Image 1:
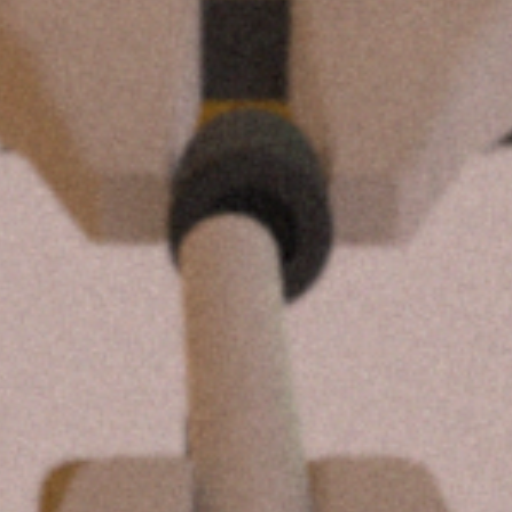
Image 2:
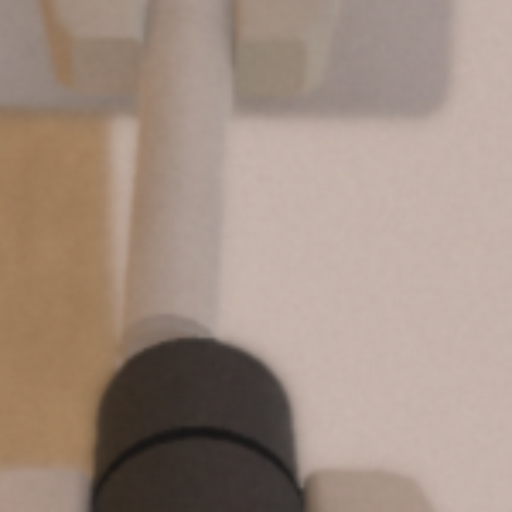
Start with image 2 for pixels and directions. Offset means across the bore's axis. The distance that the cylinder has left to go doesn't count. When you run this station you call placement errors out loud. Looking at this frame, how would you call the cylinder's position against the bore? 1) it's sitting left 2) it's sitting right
1
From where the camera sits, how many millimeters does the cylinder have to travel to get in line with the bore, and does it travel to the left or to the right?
1.4 mm, to the right
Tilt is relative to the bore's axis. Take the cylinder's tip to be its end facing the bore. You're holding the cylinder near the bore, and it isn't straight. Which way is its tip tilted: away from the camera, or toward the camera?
away
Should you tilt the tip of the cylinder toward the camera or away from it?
toward
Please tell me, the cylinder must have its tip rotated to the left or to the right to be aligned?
To the right.
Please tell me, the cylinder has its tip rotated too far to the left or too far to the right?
Too far to the left.
